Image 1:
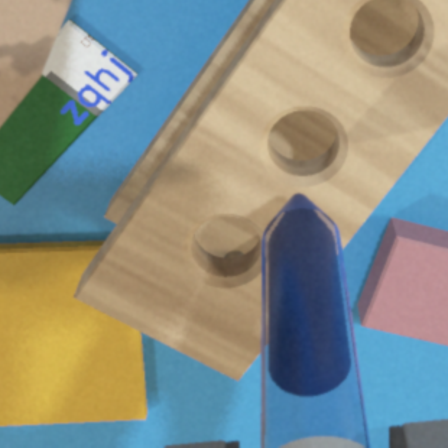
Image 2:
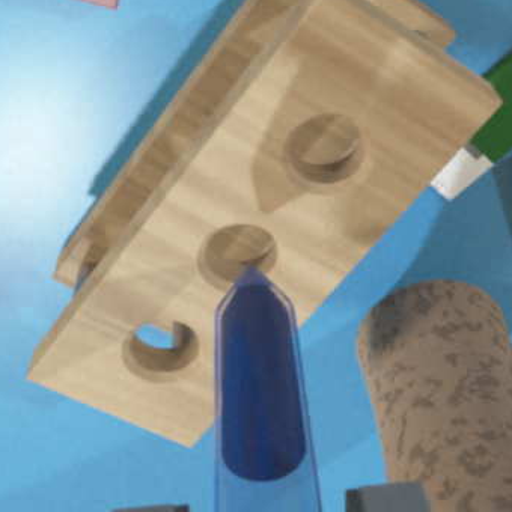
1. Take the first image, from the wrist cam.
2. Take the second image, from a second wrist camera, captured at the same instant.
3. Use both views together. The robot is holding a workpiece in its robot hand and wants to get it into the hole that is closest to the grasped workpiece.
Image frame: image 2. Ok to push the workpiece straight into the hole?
No. Swing the workpiece's rear end 4 degrees farther from the camera, pivoting on its tip. Shift the workpiece 1 mm left and 4 mm farther from the camera. Then guide it straight in.
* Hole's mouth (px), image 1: (303, 147)
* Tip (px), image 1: (298, 200)
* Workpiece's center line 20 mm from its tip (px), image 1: (304, 290)
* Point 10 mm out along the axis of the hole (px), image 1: (306, 177)
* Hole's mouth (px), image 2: (242, 259)
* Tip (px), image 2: (252, 274)
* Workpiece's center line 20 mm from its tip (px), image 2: (258, 371)
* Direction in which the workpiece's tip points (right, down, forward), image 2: [-0.07, -0.37, 0.92]
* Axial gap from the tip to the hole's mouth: 9 mm
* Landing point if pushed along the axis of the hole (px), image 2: (249, 236)
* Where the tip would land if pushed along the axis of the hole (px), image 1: (296, 172)
